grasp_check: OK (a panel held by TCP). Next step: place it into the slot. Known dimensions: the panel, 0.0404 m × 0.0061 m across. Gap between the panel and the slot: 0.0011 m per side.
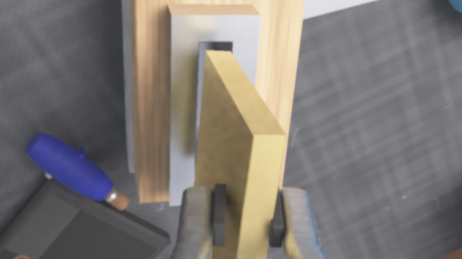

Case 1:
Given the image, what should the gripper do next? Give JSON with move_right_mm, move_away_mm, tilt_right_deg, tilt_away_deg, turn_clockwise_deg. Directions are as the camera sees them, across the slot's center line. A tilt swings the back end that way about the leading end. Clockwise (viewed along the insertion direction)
{"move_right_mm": 1.3, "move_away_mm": 2.6, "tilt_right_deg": -1, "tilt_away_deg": 2, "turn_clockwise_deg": -3}

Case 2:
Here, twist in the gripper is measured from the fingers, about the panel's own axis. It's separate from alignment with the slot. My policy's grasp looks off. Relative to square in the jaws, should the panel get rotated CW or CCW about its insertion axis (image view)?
CCW
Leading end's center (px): [210, 126]
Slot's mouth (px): [212, 117]
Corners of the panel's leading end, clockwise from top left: [205, 50], [230, 51], [214, 193], [192, 194]
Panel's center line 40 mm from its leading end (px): [247, 214]
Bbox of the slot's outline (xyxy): [194, 42, 231, 184]
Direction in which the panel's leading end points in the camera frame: [-0.25, -0.45, 0.86]
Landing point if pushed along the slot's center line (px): [204, 111]
